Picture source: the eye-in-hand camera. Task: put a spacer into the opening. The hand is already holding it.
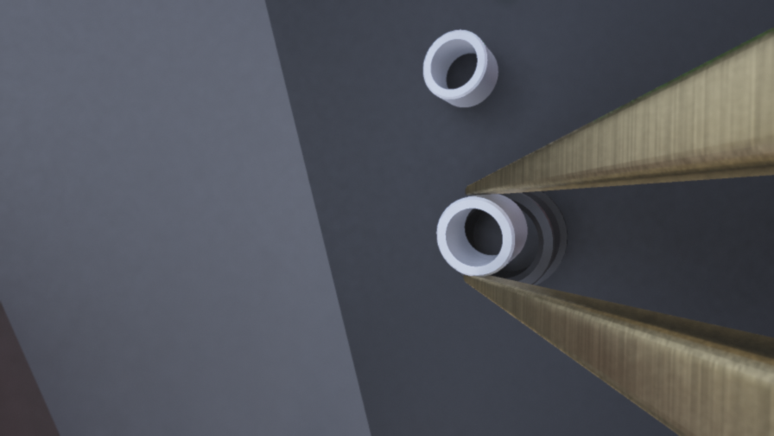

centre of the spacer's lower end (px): (489, 229)
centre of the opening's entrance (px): (497, 241)
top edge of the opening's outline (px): (497, 202)
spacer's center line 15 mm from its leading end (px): (473, 237)
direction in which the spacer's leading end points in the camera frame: [0.52, -0.12, 0.85]
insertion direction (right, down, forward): [0.48, -0.06, 0.88]
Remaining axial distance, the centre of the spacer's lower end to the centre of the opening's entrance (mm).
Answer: Can't tell exactly when looking along the axis: probably 0 to 13 mm. A look from the side would help.
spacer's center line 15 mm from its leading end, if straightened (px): (475, 233)
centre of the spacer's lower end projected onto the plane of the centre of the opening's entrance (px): (492, 228)
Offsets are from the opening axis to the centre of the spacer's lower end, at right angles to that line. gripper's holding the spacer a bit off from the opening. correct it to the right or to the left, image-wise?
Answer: to the right
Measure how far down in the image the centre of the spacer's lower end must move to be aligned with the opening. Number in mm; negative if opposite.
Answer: 3.8
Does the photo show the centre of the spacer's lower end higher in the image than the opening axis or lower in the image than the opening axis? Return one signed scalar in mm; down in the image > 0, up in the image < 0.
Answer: -3.8
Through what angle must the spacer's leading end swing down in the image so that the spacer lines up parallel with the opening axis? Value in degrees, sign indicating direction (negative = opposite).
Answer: 4.1
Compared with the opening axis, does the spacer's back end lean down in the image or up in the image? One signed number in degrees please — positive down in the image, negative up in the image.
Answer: 4.1
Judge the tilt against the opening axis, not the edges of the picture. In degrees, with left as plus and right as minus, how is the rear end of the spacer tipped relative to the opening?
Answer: +2.5°
